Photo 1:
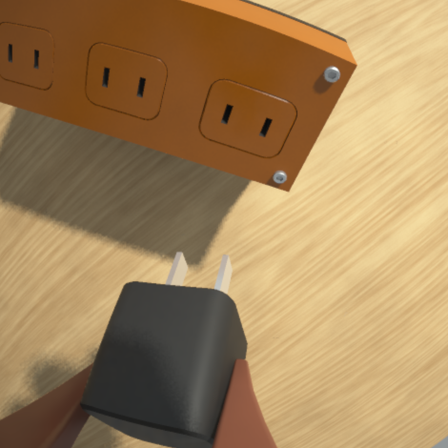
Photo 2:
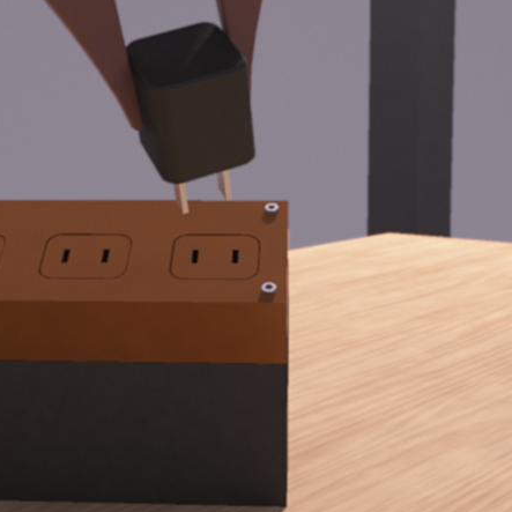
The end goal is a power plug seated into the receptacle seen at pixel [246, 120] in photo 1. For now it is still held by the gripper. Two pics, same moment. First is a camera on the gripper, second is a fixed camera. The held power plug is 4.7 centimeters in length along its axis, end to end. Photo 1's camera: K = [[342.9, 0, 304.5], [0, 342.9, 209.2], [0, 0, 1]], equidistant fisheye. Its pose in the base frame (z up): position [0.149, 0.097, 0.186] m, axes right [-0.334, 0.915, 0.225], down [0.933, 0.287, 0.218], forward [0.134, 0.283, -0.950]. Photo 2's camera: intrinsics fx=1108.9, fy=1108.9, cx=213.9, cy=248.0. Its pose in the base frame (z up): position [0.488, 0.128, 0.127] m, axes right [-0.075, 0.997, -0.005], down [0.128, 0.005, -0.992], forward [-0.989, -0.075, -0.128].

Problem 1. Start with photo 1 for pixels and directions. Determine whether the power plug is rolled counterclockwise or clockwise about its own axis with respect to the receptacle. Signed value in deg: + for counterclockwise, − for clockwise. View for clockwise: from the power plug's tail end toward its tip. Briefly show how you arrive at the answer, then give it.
Across its tip, its midline runs from (180, 258) to (230, 261)
Matched to the receptacle, that would run from (179, 251) to (230, 268)
So it's rolled about 24° counterclockwise
Final answer: +24
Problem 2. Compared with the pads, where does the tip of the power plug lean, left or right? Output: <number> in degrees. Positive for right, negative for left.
+2
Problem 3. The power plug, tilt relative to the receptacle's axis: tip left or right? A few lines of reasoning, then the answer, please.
Tip at (205, 260)
30 mm back along its center line: (176, 365)
If it were straight, that would be at (184, 366)
The difference has a component of 8.0 px left
At about 4.61 px/mm, that's 8.0 / 4.61 = 1.7 mm
Its tail end leans asin(1.7 / 30) = 3° that way, so its tip points right
Final answer: Right
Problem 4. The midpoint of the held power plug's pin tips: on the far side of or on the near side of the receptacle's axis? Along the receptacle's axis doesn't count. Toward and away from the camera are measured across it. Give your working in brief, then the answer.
Photo 1: tip at (205, 260), receptacle at (246, 120)
Photo 2: tip at (203, 201), receptacle at (215, 256)
Let g be the gap along the axis, d the offset away from photo 1's camera, and s the offset to the right in photo 1
s ≈ -1.7 mm
In photo 1 it looks 37.5 mm out along the axis: 0.48 g + 0.87 d + 0.01 s = 37.5
In photo 2 it looks 15.4 mm out along the axis: 0.77 g - 0.64 d - 0.02 s = 15.4
Solving: g = 38.3 mm, d = 22.0 mm
Final answer: Far side
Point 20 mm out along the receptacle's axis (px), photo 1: (236, 157)
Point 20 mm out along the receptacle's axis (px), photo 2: (212, 205)
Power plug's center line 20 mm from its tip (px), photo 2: (195, 141)
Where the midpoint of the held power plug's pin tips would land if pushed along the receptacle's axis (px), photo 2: (210, 303)
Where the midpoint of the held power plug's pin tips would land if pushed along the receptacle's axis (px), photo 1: (226, 173)
